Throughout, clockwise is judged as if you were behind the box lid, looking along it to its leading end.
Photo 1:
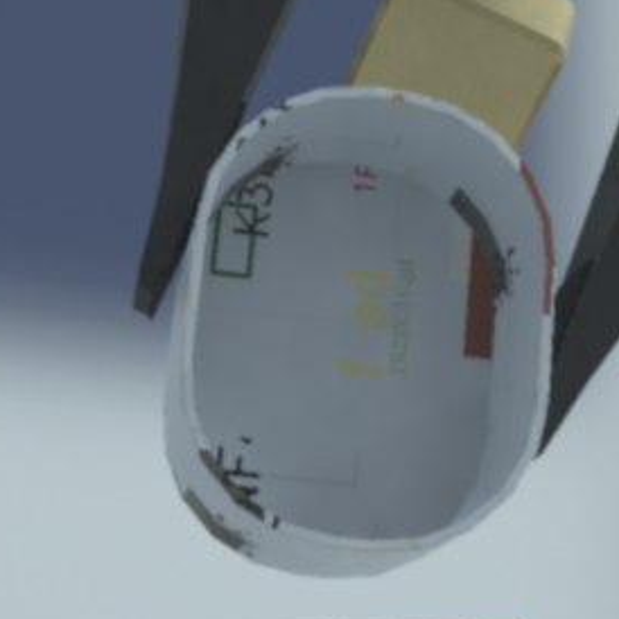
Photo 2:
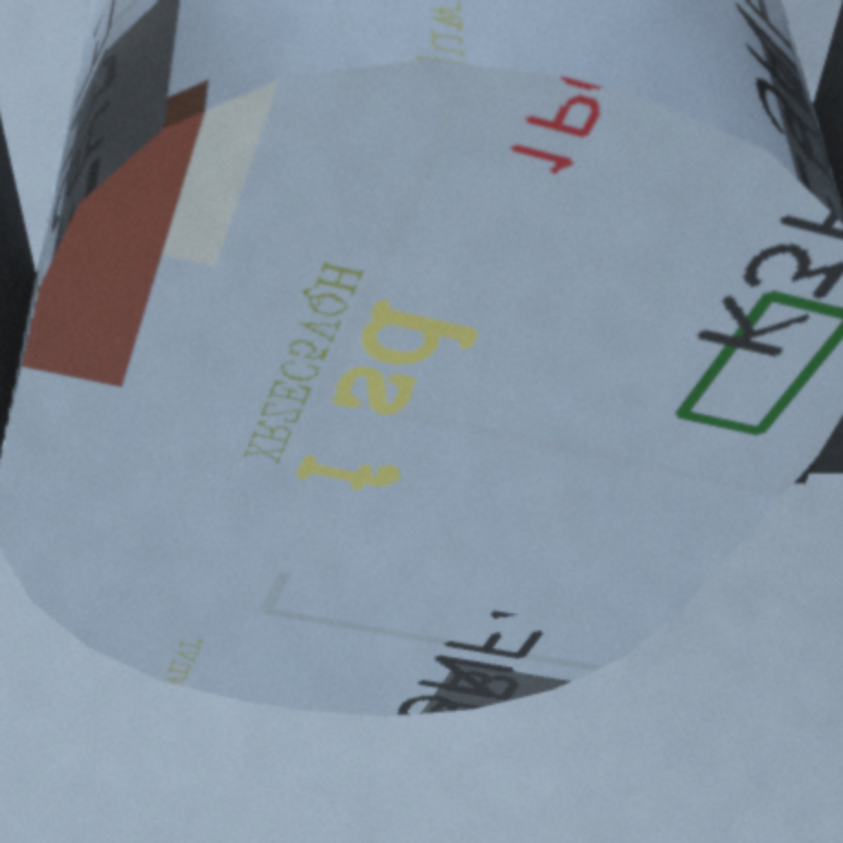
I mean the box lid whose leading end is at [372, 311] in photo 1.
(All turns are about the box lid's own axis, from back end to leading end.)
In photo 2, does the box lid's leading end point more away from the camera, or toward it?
away

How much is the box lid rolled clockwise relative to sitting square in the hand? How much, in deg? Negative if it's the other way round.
18
